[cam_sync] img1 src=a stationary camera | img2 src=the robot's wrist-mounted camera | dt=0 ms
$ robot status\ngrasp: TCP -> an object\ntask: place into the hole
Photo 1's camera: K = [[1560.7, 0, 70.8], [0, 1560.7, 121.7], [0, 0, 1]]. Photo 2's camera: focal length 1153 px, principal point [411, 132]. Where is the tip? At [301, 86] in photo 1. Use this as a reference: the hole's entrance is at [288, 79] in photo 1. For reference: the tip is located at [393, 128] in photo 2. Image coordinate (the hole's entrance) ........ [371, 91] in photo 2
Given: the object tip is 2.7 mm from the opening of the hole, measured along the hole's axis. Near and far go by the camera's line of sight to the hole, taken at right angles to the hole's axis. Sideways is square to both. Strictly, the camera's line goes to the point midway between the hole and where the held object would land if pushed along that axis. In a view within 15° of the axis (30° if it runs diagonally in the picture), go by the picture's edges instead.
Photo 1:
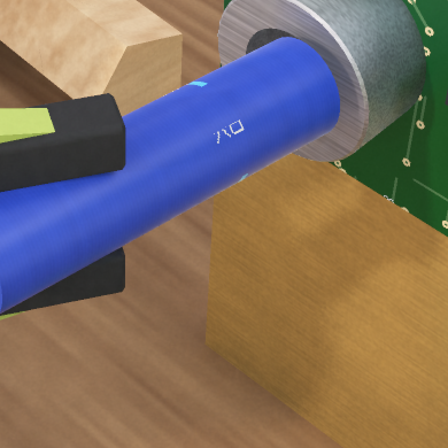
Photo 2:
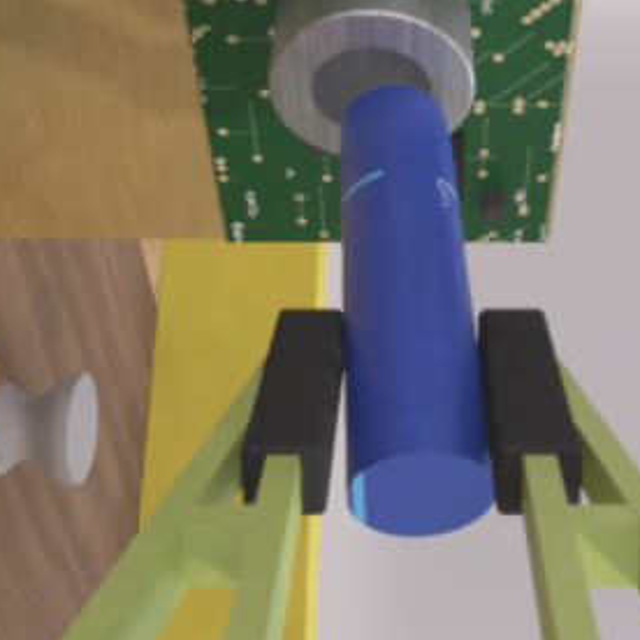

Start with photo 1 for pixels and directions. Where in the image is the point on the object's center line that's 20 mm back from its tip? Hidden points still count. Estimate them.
[191, 144]
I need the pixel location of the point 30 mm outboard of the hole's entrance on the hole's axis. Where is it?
[139, 187]
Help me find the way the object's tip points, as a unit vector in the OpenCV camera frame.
[0.79, -0.39, 0.48]
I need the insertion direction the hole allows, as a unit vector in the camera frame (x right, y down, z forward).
[0.72, -0.48, 0.50]
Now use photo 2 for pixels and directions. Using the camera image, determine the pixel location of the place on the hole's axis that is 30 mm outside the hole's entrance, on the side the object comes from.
[365, 272]
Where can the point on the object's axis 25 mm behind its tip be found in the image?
[404, 264]
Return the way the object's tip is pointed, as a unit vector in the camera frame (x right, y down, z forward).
[-0.06, -0.64, 0.77]
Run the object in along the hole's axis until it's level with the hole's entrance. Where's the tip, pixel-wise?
[393, 114]
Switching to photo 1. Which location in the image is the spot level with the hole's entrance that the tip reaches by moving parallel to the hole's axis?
[314, 77]
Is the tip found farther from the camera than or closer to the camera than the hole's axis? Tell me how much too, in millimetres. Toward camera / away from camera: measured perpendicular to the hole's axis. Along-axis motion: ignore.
5 mm closer
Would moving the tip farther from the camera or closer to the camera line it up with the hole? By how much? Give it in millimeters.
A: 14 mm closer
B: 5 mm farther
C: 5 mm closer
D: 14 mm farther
B
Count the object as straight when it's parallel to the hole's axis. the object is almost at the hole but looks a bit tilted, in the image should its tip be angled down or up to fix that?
its tip should be angled up.
